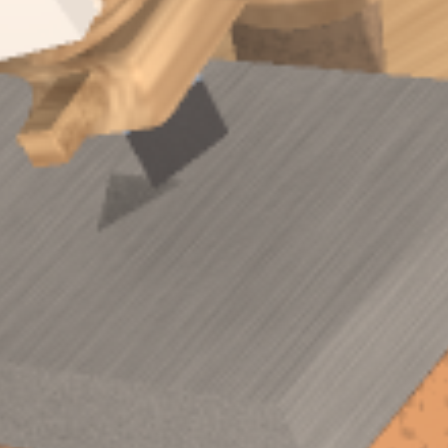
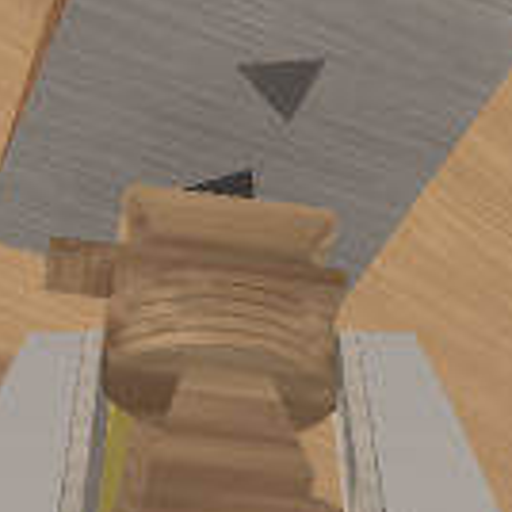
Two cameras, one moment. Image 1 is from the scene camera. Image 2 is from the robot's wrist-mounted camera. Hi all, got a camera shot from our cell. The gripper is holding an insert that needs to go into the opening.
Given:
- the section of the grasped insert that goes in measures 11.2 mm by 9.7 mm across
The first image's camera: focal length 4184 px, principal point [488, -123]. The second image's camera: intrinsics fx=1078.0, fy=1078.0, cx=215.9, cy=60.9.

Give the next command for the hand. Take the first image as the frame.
Tilt the insert's back end 4° nearer to the camera, pivoting on its tip. Twist it 13° clockwise, as seen from its back end. Shift the insert 7 mm to the left and 13 mm further from the camera. Then slide it straight in.
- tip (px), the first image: [177, 156]
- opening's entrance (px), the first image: [130, 195]
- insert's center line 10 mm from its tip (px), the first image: [141, 84]
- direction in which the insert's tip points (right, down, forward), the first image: [0.37, 0.83, 0.42]
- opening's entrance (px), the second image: [283, 83]
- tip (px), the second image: [220, 197]
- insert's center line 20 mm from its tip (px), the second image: [220, 309]
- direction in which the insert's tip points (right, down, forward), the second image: [0.00, -0.53, 0.85]
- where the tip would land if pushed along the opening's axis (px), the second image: [223, 151]
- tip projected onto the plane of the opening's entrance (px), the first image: [207, 220]
